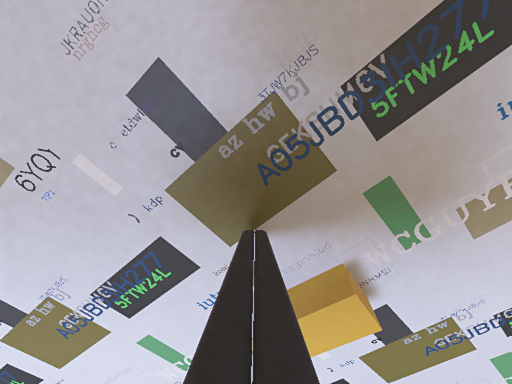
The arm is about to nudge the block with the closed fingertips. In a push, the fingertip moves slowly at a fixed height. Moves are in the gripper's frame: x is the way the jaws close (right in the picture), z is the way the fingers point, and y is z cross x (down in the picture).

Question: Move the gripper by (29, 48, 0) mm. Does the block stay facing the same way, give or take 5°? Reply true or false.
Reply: false

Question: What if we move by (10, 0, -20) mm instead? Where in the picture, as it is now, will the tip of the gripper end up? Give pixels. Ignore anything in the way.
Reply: (282, 270)
